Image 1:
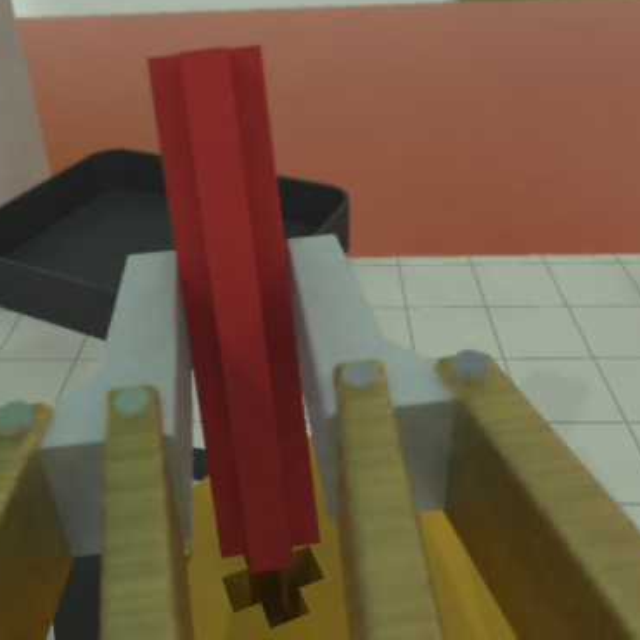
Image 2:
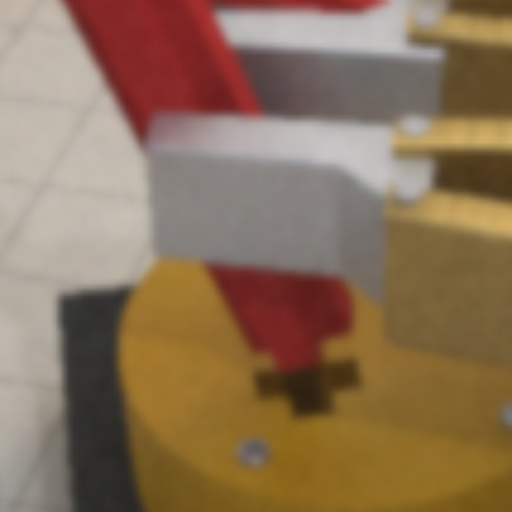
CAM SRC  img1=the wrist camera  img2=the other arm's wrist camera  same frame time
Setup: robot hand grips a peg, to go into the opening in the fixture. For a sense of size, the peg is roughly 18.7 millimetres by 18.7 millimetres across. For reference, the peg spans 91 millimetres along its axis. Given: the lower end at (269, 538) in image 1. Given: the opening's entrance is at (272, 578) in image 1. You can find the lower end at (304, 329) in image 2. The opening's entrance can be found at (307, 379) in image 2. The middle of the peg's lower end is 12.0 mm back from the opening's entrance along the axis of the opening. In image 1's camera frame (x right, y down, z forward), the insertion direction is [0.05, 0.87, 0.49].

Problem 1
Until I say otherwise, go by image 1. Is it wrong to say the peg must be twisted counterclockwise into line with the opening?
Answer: No
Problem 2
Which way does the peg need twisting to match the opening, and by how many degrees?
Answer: Counterclockwise, 15°
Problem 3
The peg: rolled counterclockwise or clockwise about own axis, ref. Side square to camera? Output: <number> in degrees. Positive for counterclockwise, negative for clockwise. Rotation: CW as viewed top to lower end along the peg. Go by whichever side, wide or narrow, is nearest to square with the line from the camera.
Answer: -1
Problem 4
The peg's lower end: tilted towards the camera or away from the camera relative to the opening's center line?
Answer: Towards
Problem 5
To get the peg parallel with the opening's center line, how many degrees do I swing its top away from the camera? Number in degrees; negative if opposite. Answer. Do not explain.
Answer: -19
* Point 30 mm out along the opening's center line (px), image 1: (264, 472)
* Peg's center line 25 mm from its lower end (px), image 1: (253, 417)
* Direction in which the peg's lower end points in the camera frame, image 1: [0.12, 0.98, 0.18]
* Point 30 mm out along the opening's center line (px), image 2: (300, 250)
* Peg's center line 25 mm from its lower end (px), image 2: (250, 225)
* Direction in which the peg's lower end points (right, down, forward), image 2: [0.33, 0.72, 0.61]
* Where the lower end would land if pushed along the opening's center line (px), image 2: (306, 379)
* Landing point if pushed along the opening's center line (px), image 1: (272, 577)
